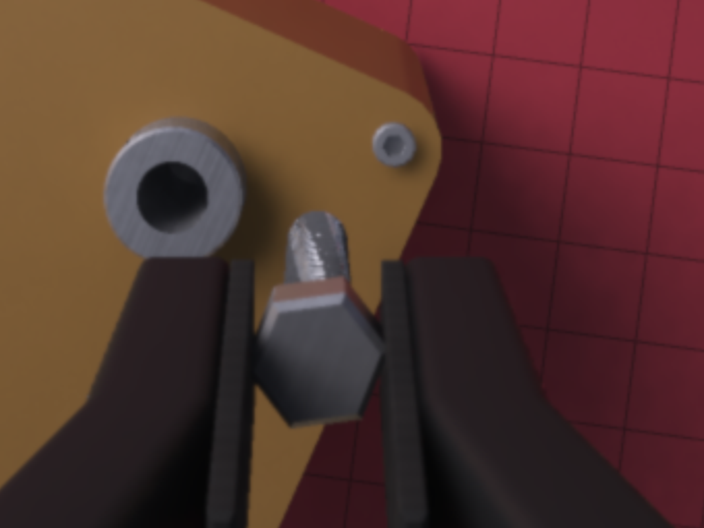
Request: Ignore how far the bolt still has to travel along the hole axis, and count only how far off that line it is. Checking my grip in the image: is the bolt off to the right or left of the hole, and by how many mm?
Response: Right, 15 mm
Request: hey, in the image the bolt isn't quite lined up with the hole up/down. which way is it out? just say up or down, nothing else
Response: down
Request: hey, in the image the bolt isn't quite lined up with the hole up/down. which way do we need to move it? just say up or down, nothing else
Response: up
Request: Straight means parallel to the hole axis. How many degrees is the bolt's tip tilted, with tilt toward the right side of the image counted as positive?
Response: -1.7°
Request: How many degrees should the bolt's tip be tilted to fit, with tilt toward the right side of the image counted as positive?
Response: 1.7°
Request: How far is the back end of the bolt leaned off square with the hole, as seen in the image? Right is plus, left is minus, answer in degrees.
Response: 1.7°
